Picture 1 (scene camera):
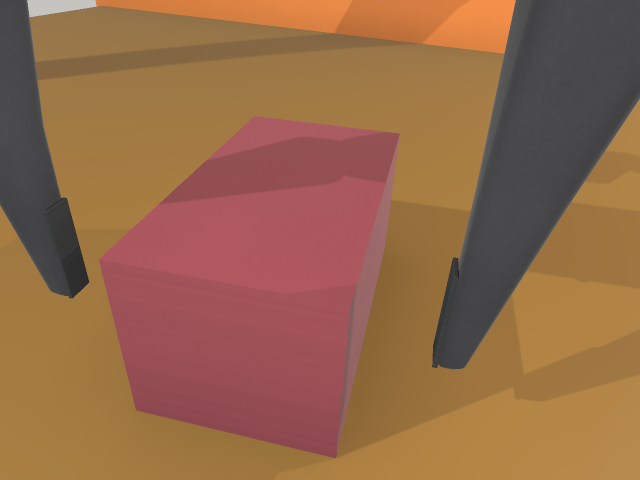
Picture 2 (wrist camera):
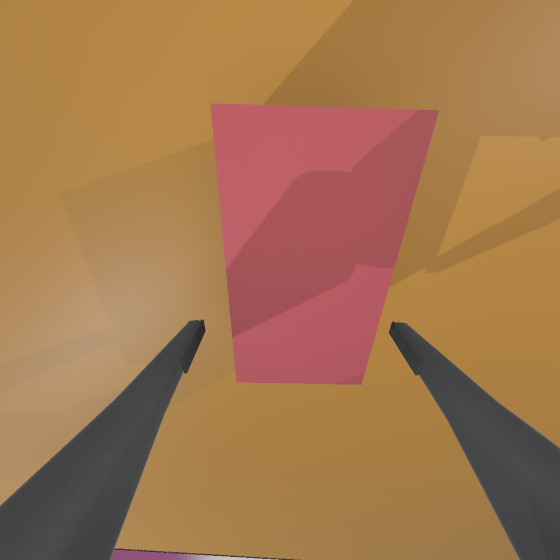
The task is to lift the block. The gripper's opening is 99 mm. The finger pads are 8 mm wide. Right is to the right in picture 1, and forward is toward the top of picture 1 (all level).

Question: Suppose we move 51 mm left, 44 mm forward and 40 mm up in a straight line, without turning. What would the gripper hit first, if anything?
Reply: The block
